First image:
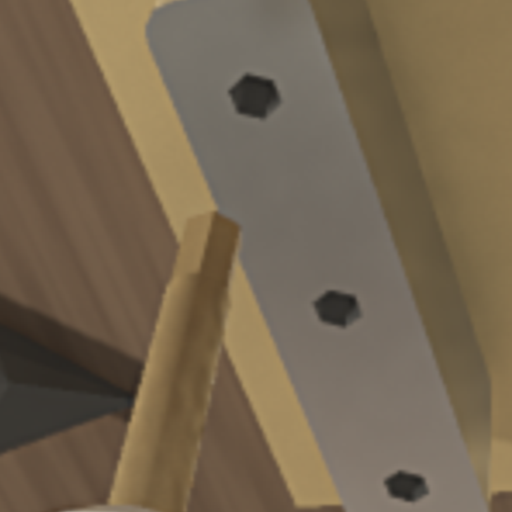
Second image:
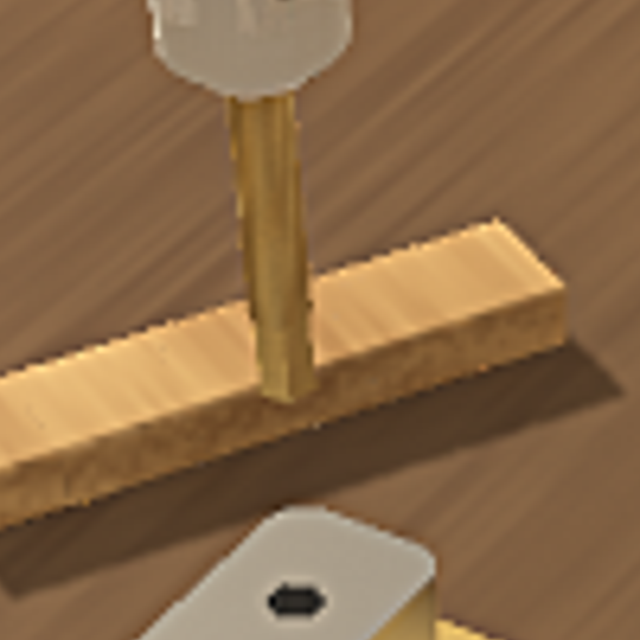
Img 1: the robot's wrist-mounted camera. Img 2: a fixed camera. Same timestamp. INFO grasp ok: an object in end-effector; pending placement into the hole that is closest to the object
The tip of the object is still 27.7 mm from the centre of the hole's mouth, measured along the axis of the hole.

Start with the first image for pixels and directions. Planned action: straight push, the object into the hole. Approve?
No. Swing the object's rear end 2° left and 4° closer to the camera, pivoting on its tip. Twist it 22° counterclockwise, as seen from its rear end. Then guide it straight in.
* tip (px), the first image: (214, 231)
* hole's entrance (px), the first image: (255, 96)
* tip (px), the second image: (287, 385)
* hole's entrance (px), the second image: (295, 601)
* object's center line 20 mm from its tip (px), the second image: (272, 228)
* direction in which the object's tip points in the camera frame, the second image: [0.05, 0.74, 0.68]
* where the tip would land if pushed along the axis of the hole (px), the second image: (295, 601)
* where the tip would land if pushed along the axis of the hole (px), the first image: (255, 97)
